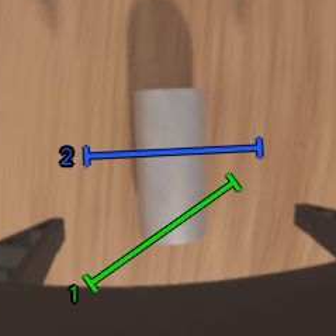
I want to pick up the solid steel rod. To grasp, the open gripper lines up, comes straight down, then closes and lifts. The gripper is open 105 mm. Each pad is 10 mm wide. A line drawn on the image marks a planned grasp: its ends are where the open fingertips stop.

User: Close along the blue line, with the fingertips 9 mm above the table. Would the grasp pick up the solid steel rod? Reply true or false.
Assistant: true
